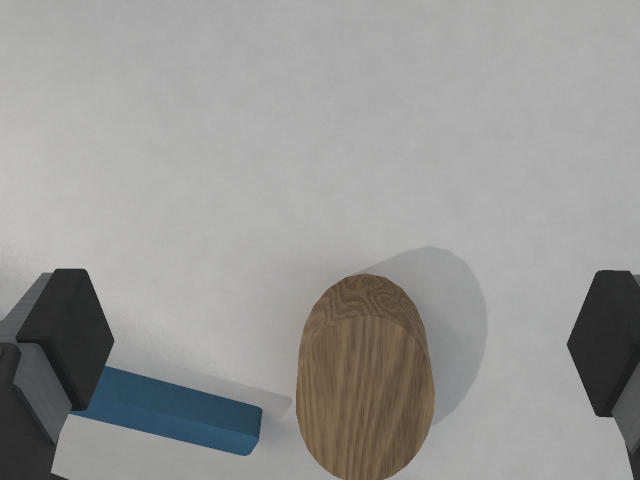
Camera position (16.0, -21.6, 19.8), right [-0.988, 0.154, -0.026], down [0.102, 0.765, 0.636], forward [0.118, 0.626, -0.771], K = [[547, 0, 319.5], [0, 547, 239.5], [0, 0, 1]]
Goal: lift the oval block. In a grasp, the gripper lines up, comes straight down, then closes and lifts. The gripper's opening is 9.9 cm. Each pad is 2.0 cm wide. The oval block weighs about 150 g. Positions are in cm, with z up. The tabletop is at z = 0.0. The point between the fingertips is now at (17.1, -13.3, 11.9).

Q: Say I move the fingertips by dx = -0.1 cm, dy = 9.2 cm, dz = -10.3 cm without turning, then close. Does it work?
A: No.

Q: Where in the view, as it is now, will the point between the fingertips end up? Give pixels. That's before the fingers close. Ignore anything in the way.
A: (366, 281)

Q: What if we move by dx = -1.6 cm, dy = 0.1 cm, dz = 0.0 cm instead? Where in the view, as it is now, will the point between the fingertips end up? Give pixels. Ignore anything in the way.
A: (416, 305)

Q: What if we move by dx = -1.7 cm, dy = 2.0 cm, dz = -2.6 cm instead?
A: (410, 281)

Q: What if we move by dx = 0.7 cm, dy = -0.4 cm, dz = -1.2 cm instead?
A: (304, 258)

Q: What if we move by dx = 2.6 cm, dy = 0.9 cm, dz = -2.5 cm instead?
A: (243, 270)
